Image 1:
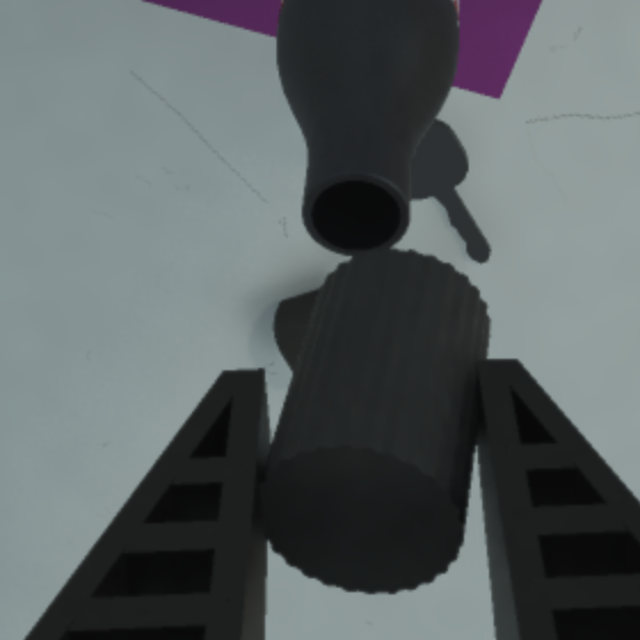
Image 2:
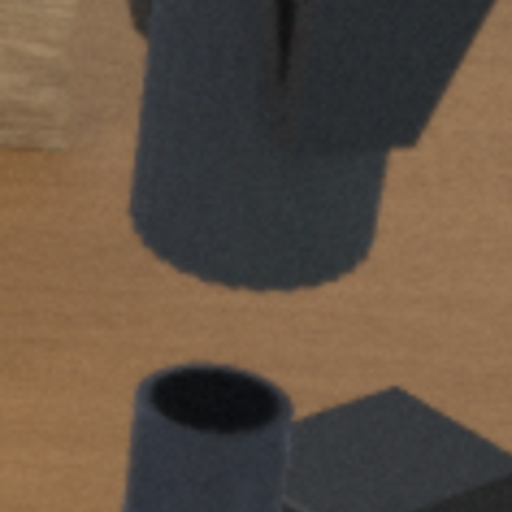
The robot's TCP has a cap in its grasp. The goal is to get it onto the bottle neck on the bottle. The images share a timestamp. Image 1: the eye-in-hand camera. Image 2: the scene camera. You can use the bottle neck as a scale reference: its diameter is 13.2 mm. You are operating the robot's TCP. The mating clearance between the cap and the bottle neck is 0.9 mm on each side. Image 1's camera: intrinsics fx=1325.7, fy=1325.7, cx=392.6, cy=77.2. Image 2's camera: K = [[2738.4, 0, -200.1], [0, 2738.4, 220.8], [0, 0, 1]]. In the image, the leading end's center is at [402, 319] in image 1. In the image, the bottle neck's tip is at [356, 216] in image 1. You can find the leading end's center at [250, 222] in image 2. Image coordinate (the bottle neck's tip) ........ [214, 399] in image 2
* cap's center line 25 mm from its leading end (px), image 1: [366, 486]
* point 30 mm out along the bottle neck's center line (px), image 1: [343, 401]
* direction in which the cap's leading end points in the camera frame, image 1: [0.15, -0.50, 0.85]
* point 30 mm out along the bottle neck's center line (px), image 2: [251, 64]
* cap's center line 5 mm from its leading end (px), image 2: [258, 171]
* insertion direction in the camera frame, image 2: [-0.03, 0.90, 0.44]
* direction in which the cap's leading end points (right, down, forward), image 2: [-0.03, 0.83, 0.56]
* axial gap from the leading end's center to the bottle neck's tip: 13.1 mm
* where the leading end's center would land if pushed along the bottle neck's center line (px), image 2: [235, 361]
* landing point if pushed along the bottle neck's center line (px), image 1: [403, 245]
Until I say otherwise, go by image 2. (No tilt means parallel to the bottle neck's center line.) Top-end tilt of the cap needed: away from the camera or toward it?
The top end needs tilting 7.6° away from the camera.
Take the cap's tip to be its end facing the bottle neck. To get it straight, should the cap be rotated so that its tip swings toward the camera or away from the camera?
Toward the camera
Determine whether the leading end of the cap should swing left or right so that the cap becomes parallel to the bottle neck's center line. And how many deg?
right, 1.4°
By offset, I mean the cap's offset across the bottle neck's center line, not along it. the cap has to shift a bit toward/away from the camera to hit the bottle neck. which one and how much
toward, 7.1 mm
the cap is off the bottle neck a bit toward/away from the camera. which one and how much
away, 7.1 mm
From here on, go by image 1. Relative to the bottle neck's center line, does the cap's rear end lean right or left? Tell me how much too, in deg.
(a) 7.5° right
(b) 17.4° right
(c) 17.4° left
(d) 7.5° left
d
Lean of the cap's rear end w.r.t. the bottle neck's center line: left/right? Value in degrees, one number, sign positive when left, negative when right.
7.5
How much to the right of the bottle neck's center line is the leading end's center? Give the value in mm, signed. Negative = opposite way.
6.0
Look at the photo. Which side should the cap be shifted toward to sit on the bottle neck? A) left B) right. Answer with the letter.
A
